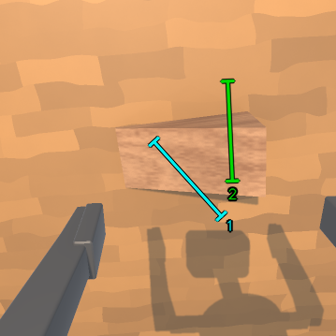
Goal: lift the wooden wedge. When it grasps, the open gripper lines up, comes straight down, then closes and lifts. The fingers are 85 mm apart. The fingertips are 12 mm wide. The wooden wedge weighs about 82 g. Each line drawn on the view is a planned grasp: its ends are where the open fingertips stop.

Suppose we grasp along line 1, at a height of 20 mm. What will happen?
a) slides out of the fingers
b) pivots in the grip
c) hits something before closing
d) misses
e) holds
a
